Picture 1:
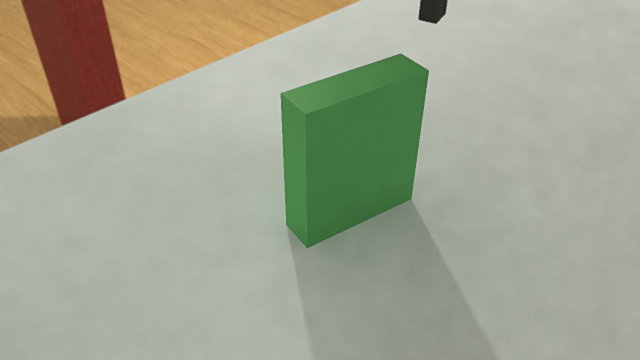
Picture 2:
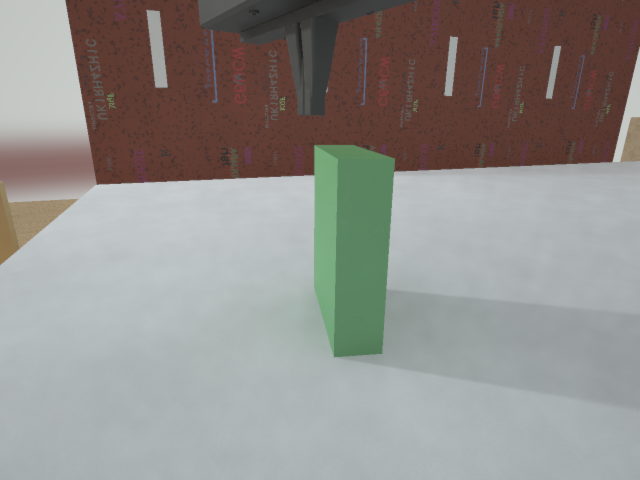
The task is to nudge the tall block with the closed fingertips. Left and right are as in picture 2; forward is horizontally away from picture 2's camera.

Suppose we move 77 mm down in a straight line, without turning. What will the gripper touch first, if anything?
The tall block
